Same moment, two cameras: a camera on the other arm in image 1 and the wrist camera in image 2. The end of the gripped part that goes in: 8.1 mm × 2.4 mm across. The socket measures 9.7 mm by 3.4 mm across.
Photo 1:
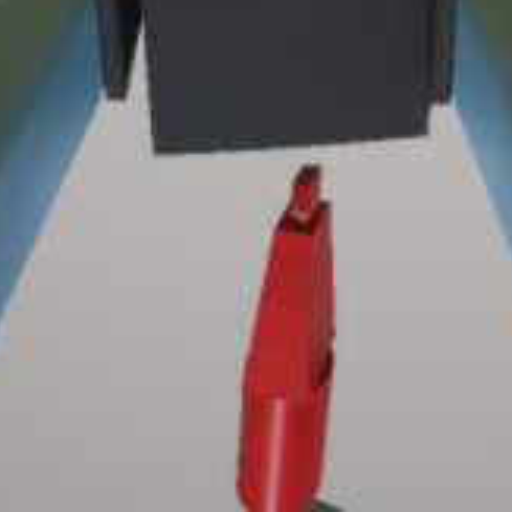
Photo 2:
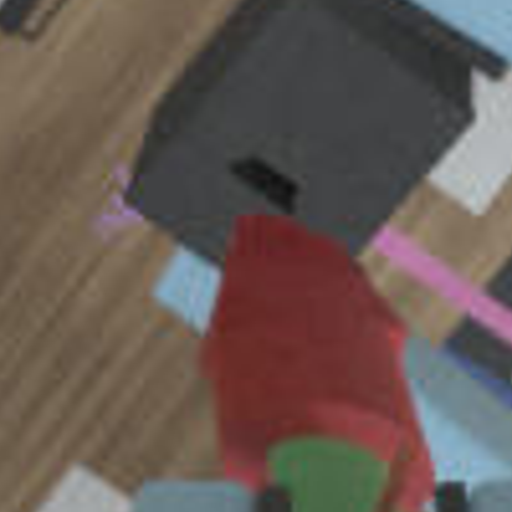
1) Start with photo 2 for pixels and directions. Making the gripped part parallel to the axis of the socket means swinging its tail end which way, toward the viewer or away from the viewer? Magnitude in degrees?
Away, 3.5°
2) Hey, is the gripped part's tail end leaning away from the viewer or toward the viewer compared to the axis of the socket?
Toward
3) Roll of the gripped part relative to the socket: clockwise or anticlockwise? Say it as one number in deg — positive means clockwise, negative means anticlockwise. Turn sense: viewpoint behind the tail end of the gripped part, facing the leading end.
-20.5
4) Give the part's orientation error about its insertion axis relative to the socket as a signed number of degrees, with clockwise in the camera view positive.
-20.5°
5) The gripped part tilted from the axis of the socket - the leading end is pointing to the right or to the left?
Left
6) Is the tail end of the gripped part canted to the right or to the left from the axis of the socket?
Right
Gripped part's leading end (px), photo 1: [306, 174]
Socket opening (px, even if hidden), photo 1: [311, 91]
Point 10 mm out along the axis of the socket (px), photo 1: [313, 156]
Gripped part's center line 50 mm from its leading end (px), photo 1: [280, 464]
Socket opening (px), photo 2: [267, 181]
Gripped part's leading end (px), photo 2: [275, 226]
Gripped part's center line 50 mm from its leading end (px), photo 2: [324, 449]
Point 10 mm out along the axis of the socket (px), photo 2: [260, 218]
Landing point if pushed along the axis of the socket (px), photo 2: [282, 181]
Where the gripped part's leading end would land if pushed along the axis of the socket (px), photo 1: [304, 96]
